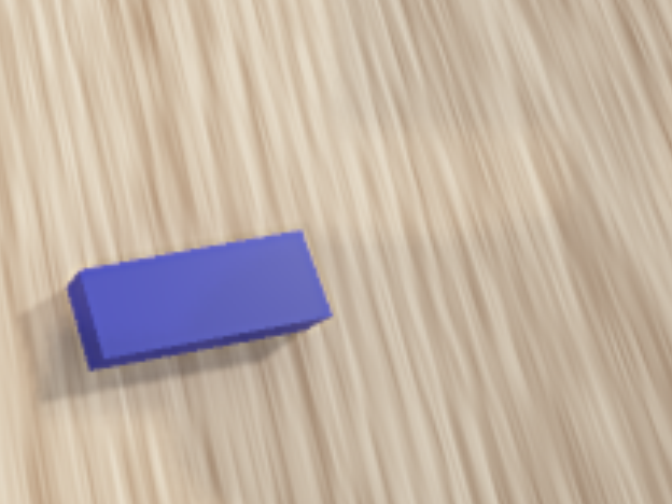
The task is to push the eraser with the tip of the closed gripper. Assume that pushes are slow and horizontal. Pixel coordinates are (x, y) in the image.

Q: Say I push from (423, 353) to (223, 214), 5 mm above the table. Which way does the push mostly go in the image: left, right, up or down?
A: left

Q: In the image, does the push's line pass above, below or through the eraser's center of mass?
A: Above it

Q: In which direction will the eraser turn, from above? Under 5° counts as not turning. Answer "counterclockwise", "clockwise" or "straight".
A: counterclockwise
